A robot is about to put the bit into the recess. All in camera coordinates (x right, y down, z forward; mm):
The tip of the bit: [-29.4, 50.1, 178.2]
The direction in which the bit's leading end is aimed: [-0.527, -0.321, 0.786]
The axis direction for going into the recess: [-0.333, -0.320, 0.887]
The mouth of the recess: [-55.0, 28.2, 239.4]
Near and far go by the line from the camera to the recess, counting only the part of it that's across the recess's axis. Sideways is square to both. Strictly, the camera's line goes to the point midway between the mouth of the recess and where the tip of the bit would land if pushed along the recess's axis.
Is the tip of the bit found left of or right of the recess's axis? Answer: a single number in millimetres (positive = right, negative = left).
2.5
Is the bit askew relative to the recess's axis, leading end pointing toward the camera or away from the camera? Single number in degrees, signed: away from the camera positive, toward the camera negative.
-4
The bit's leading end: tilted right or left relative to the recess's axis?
left
